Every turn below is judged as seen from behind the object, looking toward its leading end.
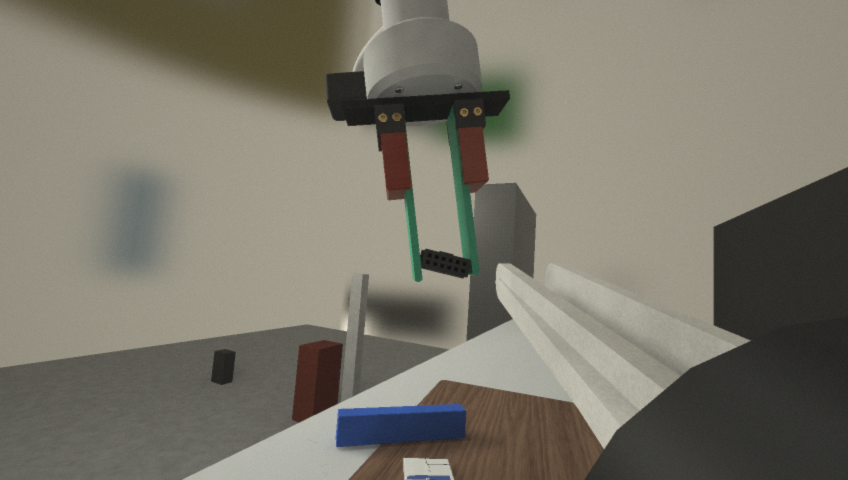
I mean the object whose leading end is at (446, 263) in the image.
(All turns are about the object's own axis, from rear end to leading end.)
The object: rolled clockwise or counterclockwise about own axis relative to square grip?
Counterclockwise
